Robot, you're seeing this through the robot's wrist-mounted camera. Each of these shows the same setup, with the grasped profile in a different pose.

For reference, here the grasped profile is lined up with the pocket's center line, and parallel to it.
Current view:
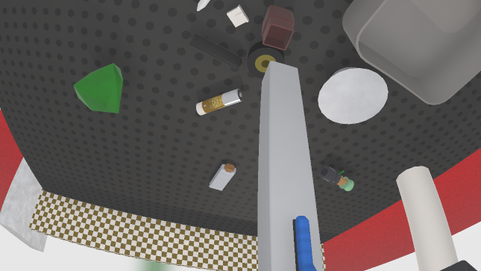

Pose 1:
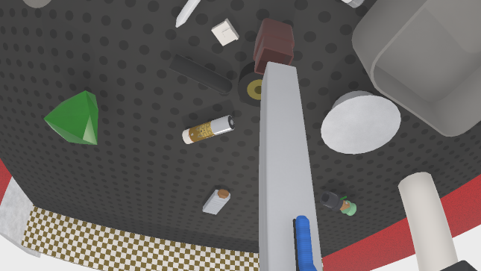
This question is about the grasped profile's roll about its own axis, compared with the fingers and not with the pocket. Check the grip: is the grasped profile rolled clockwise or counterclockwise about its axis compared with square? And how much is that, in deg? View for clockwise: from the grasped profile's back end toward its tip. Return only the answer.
5 degrees counterclockwise
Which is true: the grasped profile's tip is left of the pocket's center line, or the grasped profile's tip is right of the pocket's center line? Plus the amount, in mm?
3.3 mm right
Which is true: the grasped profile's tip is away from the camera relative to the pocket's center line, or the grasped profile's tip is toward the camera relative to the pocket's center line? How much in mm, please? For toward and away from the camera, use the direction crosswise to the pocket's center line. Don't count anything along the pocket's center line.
3.6 mm away
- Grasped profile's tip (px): (278, 75)
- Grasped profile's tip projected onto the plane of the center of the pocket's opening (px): (278, 67)
